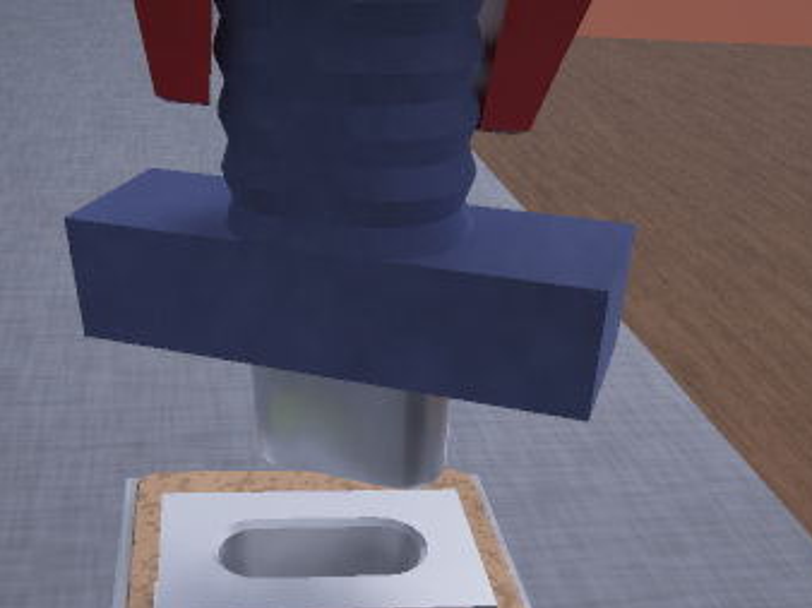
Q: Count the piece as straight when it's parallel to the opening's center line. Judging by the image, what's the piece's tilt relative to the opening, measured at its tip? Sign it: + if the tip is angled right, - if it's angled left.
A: 4°
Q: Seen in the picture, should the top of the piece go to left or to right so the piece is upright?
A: right
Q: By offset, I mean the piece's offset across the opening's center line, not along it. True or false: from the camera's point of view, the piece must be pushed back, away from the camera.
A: False
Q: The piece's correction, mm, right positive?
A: -2.9 mm
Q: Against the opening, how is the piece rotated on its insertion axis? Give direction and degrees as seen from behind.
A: Clockwise 27°
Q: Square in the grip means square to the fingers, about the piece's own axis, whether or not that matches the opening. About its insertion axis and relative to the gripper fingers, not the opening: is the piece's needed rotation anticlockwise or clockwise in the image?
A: anticlockwise
